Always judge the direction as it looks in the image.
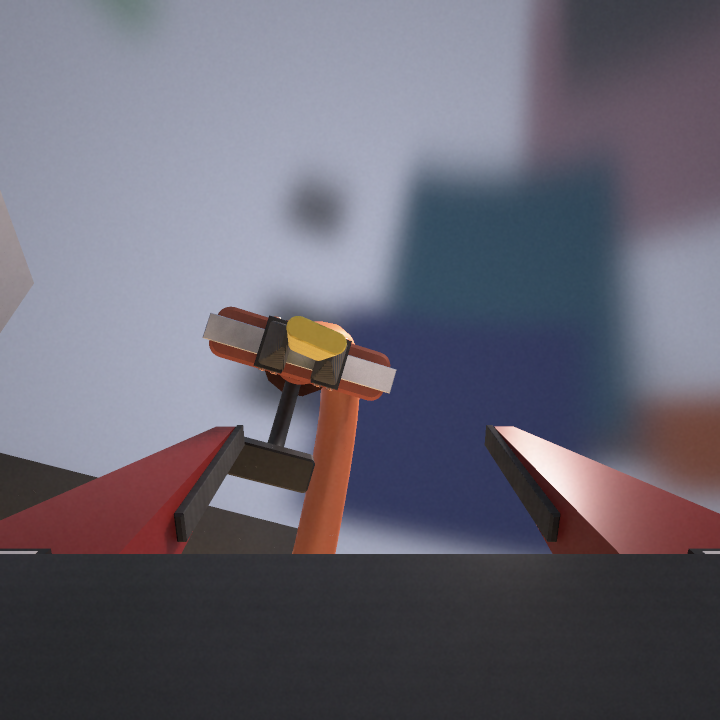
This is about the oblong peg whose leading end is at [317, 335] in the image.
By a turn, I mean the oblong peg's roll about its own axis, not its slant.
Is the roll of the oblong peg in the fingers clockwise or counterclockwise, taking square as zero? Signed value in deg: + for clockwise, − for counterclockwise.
6
